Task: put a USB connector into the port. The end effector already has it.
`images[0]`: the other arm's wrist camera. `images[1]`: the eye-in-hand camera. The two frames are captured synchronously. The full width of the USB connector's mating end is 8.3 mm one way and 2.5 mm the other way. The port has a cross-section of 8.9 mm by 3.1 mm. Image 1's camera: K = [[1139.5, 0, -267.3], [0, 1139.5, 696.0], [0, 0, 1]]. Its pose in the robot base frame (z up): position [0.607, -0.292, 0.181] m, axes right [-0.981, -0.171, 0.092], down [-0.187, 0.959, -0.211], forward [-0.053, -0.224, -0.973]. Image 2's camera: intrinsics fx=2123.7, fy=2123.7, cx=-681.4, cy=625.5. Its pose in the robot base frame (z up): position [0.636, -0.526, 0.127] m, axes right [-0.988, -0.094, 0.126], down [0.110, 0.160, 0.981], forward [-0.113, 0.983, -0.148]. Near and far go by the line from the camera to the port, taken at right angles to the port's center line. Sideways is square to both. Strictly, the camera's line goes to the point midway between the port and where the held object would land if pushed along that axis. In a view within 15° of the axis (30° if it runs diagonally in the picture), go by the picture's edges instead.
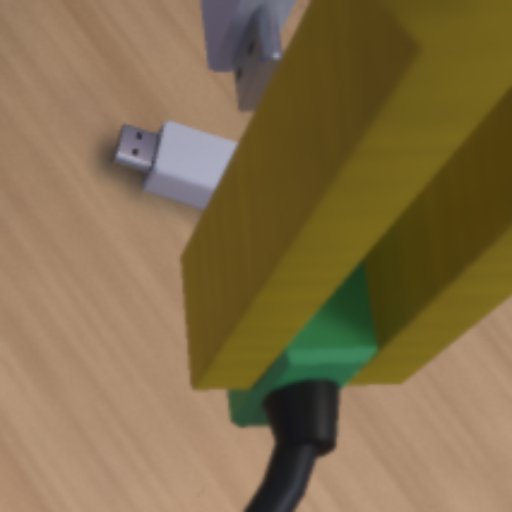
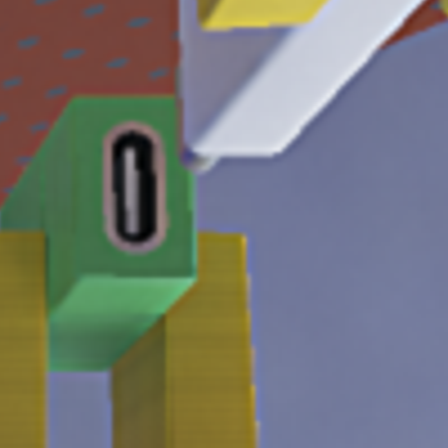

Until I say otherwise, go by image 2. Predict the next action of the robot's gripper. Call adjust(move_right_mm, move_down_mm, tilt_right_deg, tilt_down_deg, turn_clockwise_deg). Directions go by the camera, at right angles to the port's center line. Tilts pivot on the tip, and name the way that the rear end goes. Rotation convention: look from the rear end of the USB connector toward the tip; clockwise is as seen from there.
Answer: adjust(0.0, -0.2, 0, 0, 0)
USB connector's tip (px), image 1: [260, 85]
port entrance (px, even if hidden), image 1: [273, 193]
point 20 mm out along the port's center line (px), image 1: [252, 38]
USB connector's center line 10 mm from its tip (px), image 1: [250, 10]
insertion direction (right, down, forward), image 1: [0.00, 0.97, -0.25]
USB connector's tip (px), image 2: [193, 116]
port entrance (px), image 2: [134, 187]
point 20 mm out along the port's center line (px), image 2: [226, 72]
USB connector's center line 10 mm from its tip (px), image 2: [245, 52]
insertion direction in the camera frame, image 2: [0.08, 0.17, 0.98]
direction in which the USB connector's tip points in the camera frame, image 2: [0.08, 0.17, 0.98]
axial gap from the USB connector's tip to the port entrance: 13.5 mm
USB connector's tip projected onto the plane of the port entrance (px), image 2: [134, 190]
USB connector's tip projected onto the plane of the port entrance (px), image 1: [274, 191]
